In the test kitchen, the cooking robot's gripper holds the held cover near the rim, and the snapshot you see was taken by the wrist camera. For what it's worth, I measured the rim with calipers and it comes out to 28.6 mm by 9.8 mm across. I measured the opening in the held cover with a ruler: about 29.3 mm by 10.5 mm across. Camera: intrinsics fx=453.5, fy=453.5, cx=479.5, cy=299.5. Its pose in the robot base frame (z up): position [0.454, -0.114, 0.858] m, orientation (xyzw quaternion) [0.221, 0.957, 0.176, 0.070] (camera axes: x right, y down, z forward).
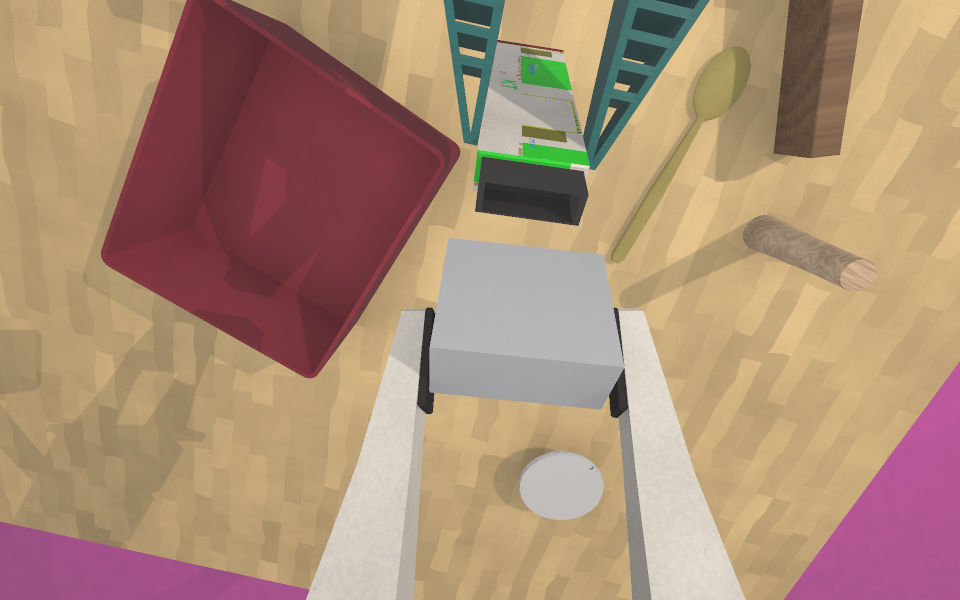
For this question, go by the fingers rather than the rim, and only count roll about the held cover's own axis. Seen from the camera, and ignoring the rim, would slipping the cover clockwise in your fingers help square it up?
No
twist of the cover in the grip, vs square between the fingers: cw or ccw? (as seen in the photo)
cw
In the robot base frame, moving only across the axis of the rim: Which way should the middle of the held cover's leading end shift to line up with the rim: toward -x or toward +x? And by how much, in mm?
-x, 2 mm
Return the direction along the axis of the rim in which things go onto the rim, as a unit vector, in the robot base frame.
[-0.18, -0.34, -0.92]
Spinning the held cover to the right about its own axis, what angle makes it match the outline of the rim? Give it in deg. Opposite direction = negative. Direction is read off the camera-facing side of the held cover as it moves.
+2
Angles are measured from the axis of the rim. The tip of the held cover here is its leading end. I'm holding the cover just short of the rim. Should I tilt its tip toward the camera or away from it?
Away from the camera.
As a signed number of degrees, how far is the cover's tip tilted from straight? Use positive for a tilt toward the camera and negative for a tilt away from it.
+2°
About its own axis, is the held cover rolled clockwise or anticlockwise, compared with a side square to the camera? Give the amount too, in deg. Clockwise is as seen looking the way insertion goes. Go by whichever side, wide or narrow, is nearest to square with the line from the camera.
Clockwise, 9 degrees
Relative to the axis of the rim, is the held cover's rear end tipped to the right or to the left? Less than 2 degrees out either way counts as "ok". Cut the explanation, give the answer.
ok
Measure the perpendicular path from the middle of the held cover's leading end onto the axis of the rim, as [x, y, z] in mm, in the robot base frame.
[-2.5, 0.9, 0.2]
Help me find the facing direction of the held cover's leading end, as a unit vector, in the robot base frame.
[-0.20, -0.37, -0.91]
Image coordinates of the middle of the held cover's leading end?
[521, 269]
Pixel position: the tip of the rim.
[530, 203]
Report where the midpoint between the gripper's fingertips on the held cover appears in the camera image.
[520, 315]
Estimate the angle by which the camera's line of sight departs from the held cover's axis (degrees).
43 degrees
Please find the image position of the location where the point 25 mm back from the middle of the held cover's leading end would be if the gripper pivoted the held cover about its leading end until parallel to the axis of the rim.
[521, 357]
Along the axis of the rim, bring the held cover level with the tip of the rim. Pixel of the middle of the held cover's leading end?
[520, 204]
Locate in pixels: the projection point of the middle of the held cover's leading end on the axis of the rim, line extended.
[532, 268]
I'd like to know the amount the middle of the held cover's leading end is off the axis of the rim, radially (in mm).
3 mm
